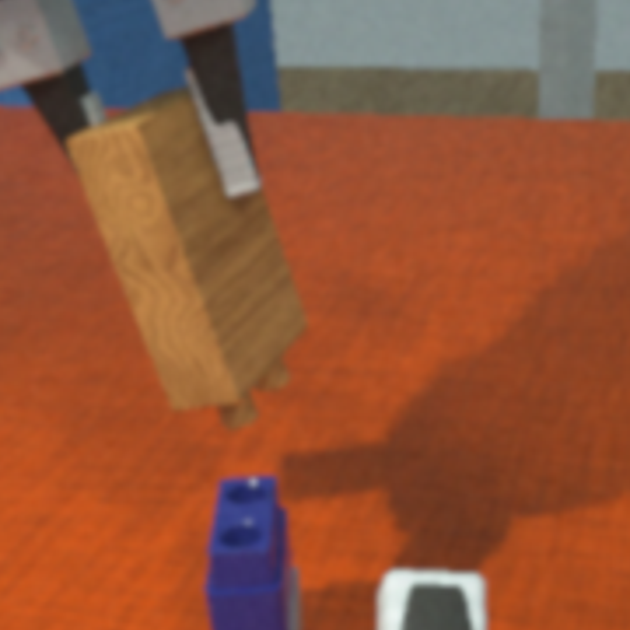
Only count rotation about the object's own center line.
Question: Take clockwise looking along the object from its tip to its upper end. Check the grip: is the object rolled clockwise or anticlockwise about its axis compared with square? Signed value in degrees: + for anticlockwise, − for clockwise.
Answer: +21
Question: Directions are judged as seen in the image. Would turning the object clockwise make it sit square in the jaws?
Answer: no
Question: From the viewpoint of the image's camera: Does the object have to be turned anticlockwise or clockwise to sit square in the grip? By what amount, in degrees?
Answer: anticlockwise, 21°
